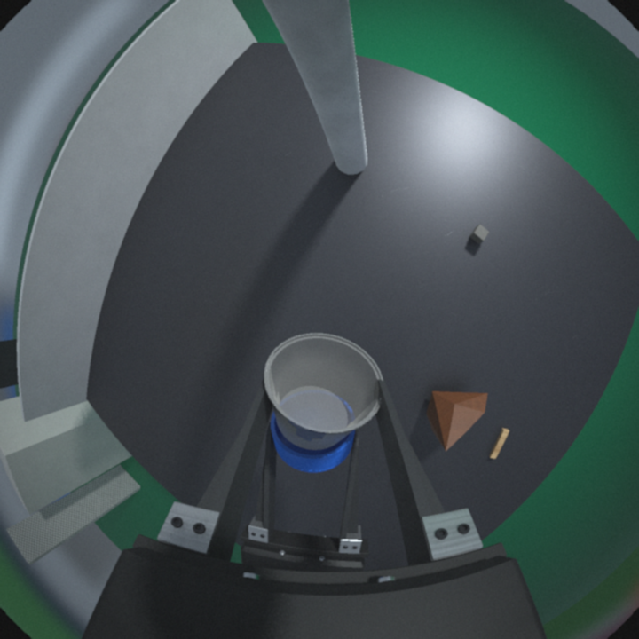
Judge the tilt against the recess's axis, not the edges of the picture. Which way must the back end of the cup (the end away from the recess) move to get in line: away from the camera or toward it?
Away from the camera
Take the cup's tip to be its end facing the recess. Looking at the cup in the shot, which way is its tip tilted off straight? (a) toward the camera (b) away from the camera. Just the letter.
b
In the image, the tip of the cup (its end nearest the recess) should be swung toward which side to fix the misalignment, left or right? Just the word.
right
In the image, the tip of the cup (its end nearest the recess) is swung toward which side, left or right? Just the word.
left
